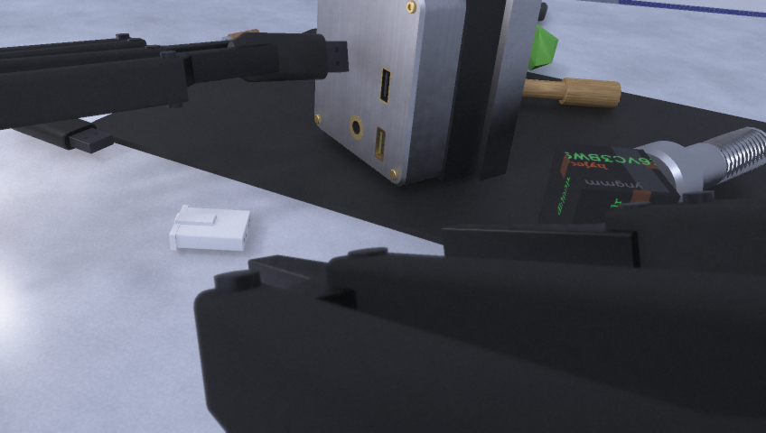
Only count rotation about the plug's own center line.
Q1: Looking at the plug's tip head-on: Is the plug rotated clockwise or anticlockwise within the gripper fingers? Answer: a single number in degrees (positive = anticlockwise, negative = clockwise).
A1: -12
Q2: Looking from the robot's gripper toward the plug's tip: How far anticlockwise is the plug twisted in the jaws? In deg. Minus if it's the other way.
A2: 12
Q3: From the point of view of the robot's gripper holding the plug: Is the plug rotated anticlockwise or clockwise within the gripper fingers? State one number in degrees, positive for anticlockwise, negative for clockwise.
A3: 12
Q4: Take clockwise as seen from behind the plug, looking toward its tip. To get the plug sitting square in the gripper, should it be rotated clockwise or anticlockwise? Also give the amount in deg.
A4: 12° clockwise
